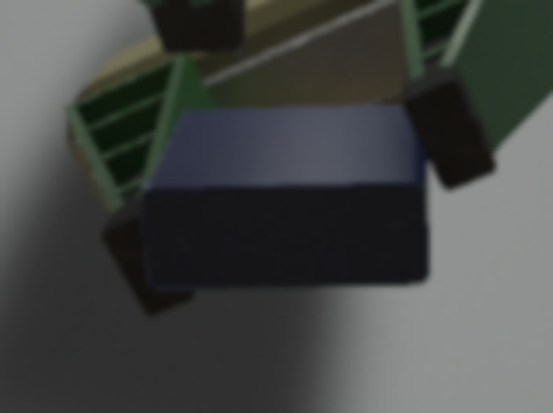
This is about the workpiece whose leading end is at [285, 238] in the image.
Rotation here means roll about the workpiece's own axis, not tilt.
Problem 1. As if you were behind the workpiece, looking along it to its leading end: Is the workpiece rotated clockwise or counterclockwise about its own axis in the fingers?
counterclockwise
